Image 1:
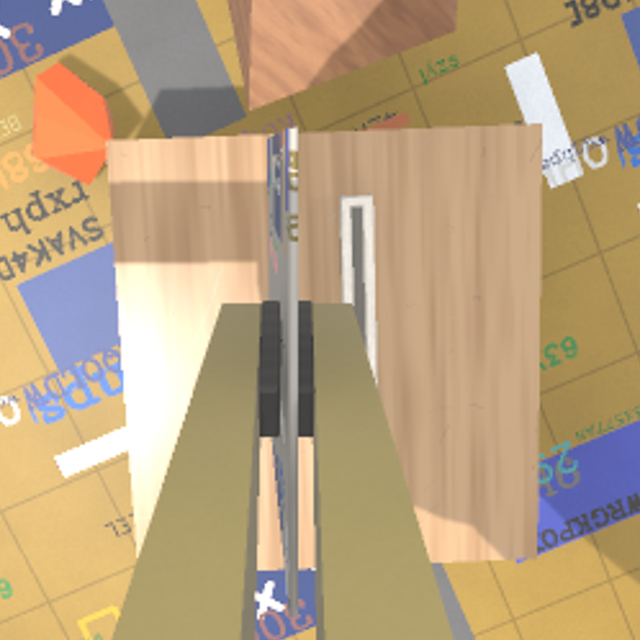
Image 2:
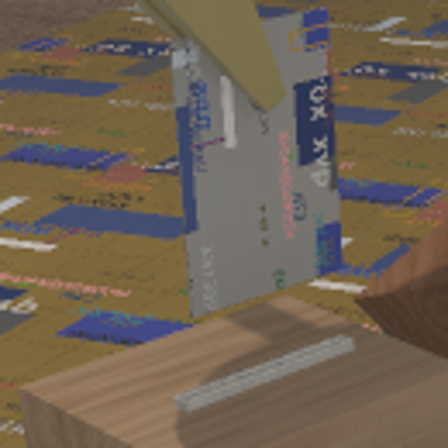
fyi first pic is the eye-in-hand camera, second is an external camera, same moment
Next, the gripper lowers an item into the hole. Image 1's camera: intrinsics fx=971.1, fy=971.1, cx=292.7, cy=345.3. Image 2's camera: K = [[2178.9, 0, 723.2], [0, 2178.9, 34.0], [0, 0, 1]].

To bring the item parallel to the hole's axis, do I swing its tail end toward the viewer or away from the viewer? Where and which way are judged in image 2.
away
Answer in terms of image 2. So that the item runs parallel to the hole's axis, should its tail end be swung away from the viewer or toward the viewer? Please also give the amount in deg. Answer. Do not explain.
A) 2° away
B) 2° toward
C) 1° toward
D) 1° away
A
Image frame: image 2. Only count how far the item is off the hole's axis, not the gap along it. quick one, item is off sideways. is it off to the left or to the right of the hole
to the right
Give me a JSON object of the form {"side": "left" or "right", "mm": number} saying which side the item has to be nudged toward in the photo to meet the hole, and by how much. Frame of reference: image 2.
{"side": "left", "mm": 2.6}
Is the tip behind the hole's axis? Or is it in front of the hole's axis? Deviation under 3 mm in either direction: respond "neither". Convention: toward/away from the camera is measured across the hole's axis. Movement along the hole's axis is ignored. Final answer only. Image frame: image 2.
behind
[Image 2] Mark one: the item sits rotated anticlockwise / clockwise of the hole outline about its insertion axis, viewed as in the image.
clockwise
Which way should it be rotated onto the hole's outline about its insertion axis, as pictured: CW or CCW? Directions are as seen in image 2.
CCW
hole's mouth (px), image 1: (360, 339)
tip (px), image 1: (270, 280)
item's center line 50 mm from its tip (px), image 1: (280, 326)
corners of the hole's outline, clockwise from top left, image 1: (351, 207), (362, 207), (368, 463), (358, 464)
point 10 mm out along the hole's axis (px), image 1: (364, 348)
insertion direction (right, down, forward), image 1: [-0.02, -0.20, 0.98]
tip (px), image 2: (268, 292)
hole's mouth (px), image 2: (266, 366)
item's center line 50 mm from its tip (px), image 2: (258, 138)
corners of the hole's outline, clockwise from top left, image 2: (184, 395), (339, 337), (343, 339), (188, 397)
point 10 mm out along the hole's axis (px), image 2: (263, 335)
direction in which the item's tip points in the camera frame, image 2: [0.00, 0.96, 0.28]
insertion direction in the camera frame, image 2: [0.03, 0.97, 0.26]
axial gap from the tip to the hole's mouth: 1.42 cm
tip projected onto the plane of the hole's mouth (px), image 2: (272, 336)
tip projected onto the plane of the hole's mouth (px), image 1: (270, 271)
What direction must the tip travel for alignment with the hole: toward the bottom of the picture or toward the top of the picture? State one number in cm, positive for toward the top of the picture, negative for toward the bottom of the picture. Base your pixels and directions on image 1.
-1.44
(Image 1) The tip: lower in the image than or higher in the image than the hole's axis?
higher
